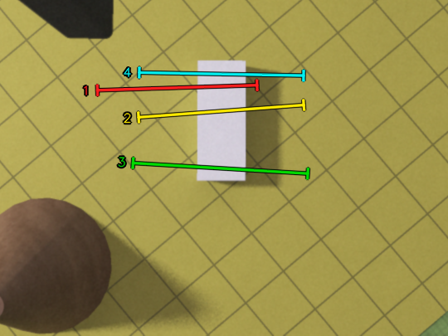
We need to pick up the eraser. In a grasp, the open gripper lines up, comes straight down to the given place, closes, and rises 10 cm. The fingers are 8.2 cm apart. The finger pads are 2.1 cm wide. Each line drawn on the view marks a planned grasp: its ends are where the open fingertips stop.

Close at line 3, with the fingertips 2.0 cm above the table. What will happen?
The fingers miss it, and close on air.
